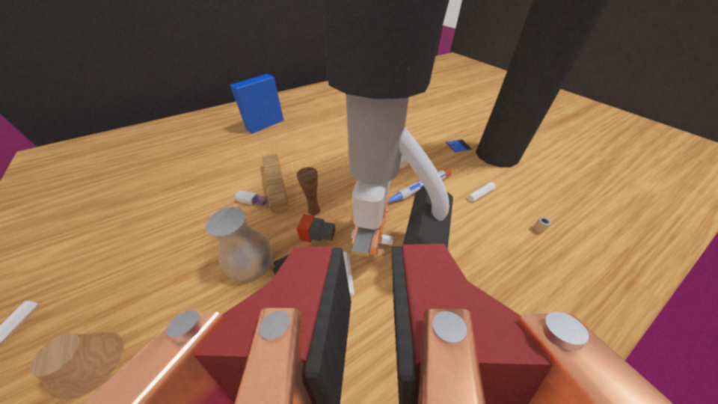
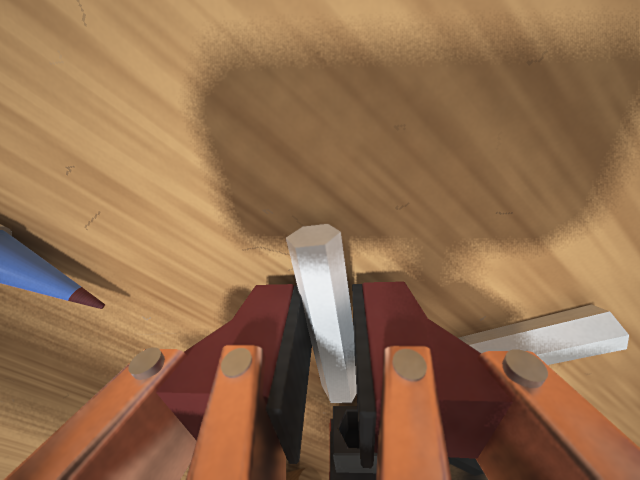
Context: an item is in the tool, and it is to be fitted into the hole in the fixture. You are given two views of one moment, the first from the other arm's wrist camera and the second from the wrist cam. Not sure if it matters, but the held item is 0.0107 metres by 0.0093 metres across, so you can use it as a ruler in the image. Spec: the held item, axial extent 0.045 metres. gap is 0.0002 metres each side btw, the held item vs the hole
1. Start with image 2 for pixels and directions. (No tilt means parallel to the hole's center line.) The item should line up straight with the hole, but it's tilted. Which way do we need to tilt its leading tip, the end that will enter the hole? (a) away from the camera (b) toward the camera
a

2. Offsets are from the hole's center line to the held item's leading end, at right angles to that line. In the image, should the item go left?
No

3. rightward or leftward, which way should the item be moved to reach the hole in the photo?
rightward

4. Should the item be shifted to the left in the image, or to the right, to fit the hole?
It should be shifted to the right.

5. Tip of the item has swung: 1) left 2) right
2

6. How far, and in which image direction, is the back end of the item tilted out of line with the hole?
3° to the left

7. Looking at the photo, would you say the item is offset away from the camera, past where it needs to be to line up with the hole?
Yes

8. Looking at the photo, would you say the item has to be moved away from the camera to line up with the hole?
No

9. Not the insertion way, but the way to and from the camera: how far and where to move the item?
1.9 mm closer to the camera
